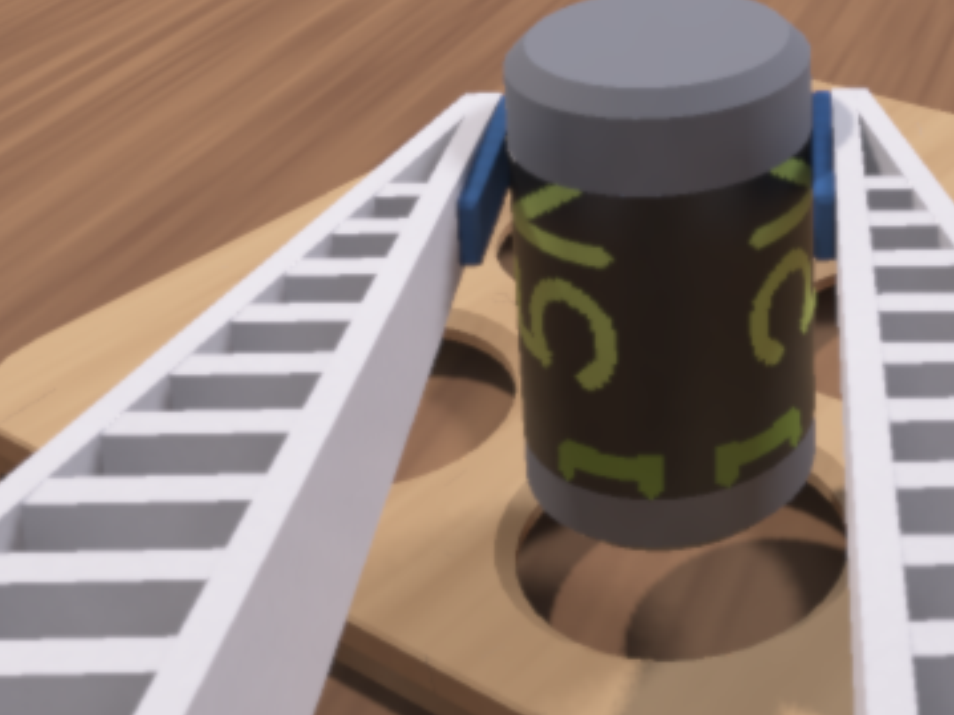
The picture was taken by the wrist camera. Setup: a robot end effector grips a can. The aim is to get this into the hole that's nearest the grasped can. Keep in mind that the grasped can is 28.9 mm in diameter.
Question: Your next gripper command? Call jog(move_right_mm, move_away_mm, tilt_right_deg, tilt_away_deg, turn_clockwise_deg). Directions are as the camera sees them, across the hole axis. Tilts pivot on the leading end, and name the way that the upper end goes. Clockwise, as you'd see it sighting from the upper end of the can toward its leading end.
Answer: jog(1.0, 0.5, 0, 0, 0)
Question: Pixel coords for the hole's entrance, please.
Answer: (683, 525)
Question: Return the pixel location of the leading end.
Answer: (672, 468)
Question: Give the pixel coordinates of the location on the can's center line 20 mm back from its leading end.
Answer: (666, 288)
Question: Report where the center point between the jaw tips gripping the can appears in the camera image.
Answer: (667, 120)
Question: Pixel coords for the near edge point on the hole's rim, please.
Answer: (687, 645)
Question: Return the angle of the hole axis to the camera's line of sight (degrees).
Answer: 53
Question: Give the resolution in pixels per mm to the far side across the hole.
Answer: 6.4
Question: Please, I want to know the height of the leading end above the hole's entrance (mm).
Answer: 7.1
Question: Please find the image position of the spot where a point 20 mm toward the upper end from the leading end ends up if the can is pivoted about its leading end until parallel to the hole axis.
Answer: (667, 288)
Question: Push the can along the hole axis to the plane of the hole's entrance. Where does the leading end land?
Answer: (674, 530)
